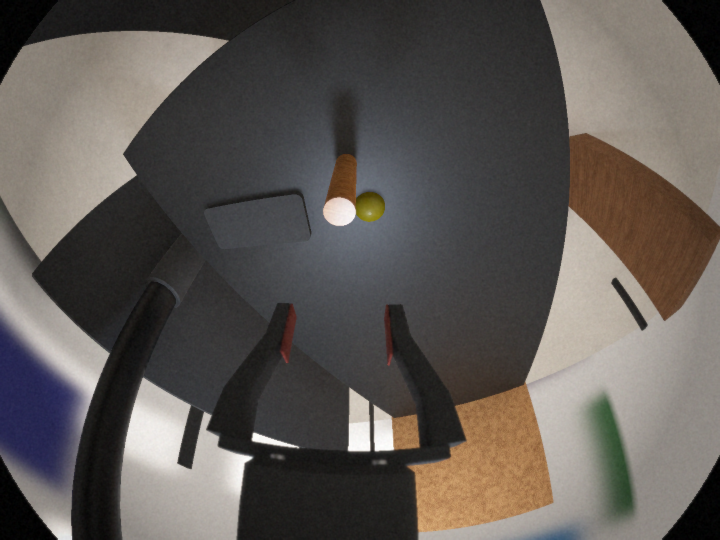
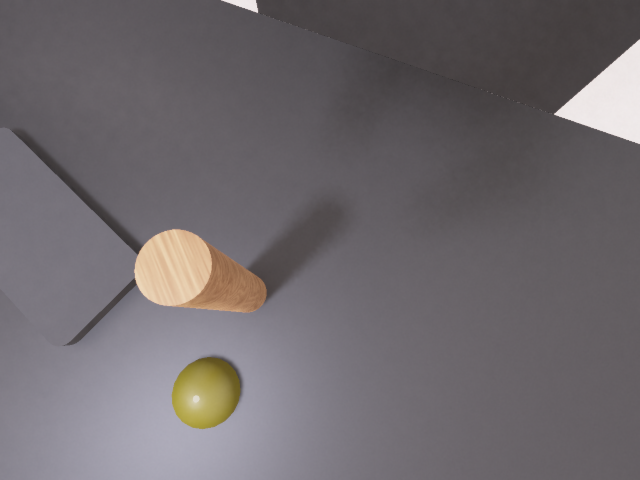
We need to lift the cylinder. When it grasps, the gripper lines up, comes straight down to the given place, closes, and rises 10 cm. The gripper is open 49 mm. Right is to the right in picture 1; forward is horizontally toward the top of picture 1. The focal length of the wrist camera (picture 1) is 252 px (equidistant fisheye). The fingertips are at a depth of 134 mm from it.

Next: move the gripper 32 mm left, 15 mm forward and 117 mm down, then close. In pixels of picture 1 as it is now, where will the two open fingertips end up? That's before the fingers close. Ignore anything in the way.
(283, 193) and (337, 192)

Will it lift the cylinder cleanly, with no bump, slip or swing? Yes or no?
No

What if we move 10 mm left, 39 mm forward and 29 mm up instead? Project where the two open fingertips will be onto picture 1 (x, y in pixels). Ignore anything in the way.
(238, 303) and (369, 306)

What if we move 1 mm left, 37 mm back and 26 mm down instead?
(308, 314) and (376, 315)

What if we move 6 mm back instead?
(296, 317) and (384, 318)

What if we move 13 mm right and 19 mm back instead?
(322, 330) and (403, 331)
